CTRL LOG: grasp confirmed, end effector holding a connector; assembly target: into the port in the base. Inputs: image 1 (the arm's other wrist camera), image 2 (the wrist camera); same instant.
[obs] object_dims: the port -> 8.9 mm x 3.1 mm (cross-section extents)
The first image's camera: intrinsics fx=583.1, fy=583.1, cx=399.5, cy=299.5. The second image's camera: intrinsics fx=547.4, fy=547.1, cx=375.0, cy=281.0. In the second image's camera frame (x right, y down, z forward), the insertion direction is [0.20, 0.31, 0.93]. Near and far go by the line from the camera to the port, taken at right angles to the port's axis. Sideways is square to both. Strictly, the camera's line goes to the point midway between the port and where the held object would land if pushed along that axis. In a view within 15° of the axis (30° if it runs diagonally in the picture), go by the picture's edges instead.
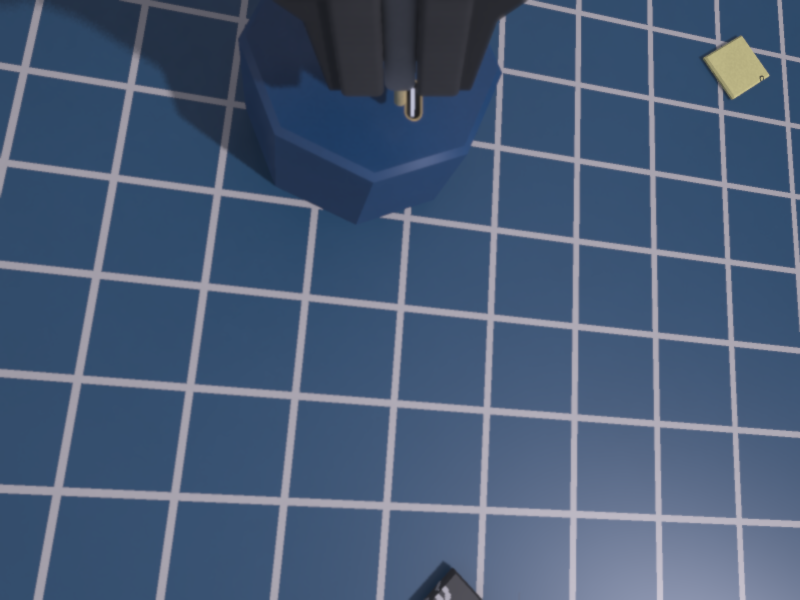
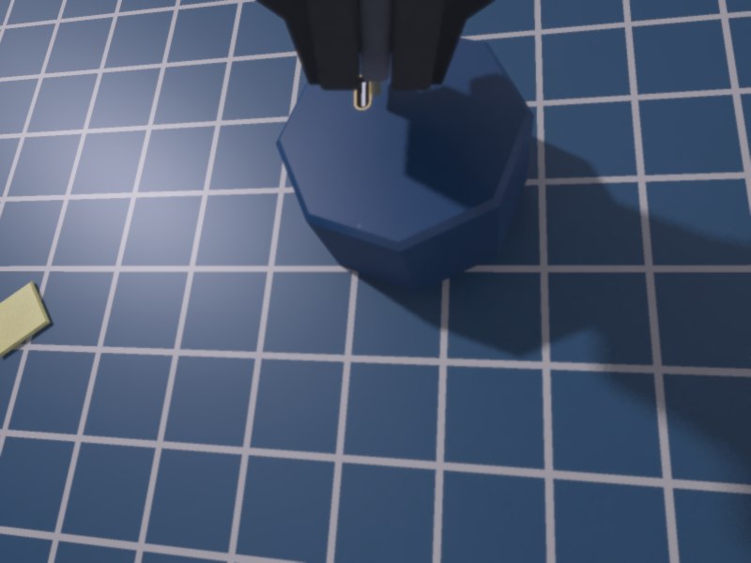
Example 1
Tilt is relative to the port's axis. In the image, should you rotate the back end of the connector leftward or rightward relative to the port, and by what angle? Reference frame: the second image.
Leftward, 10°
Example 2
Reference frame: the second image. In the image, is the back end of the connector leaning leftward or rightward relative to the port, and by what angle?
Rightward, 10°
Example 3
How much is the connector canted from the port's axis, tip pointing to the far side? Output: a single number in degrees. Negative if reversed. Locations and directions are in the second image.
7
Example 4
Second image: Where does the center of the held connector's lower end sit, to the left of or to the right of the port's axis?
Right
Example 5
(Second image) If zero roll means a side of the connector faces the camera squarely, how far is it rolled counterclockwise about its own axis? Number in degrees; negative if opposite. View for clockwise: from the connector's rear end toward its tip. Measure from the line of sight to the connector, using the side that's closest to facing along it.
0
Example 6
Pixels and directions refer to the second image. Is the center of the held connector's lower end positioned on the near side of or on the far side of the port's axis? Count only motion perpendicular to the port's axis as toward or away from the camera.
Near side
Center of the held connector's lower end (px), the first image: (400, 89)
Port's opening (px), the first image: (413, 100)
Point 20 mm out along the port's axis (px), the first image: (437, 44)
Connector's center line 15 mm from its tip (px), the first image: (400, 40)
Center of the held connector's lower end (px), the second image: (375, 80)
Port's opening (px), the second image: (362, 92)
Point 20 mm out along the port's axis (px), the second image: (340, 27)
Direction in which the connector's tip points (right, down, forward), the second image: [0.00, 0.25, 0.97]
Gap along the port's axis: 3.5 mm
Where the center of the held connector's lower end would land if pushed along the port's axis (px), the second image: (378, 90)
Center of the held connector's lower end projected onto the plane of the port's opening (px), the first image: (396, 97)
